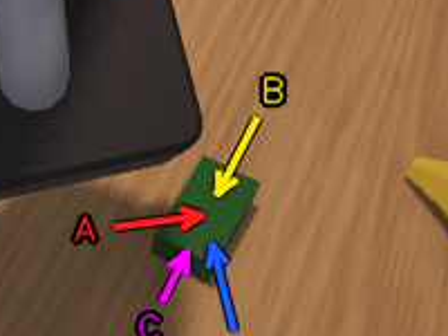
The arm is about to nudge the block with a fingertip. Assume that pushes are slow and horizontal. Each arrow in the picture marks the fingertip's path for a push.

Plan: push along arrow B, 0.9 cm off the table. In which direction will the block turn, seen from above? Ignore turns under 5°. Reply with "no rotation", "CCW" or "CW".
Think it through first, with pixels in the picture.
The push goes from (256, 119) to (218, 192).
In the picture, it goes mostly down.
The center of mass is at (205, 217).
The push's line passes through the center of mass.
Pushing down, through the center of mass, slides it with almost no turn.
Answer: no rotation
